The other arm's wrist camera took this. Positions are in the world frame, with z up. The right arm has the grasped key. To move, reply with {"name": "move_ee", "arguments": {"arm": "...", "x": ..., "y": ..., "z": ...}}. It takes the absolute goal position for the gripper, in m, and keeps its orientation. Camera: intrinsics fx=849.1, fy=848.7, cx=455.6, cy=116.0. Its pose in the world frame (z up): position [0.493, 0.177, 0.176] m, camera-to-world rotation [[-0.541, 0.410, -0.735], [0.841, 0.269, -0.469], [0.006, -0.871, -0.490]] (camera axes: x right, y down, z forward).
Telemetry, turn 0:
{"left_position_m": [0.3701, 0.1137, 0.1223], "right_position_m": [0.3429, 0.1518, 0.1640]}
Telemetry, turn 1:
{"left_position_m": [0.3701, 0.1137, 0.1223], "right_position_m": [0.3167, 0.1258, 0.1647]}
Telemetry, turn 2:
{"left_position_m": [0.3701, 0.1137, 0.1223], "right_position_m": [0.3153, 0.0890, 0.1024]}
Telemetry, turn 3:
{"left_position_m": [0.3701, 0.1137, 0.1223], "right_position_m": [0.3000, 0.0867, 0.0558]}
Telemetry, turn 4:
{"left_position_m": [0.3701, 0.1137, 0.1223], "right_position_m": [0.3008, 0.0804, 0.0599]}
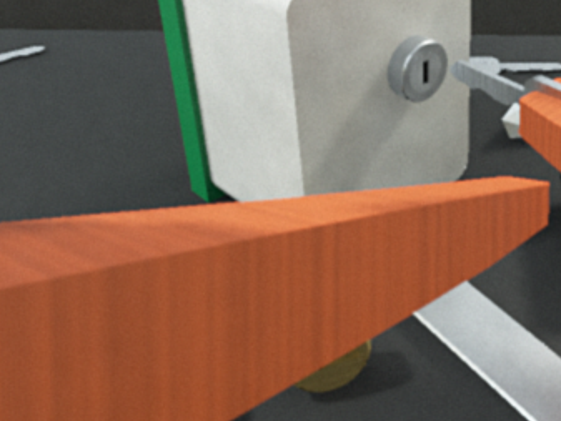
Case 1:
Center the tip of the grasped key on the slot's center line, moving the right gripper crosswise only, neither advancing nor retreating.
{"name": "move_ee", "arguments": {"arm": "right", "x": 0.3050, "y": 0.0796, "z": 0.0573}}

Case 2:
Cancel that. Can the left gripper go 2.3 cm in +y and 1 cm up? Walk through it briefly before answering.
Now at [0.3701, 0.1137, 0.1223]
Move by [0.0000, 0.0230, 0.0100]
x: 0.3701 + 0.0000 = 0.3701
y: 0.1137 + 0.0230 = 0.1367
z: 0.1223 + 0.0100 = 0.1323
Answer: {"name": "move_ee", "arguments": {"arm": "left", "x": 0.3701, "y": 0.1367, "z": 0.1323}}
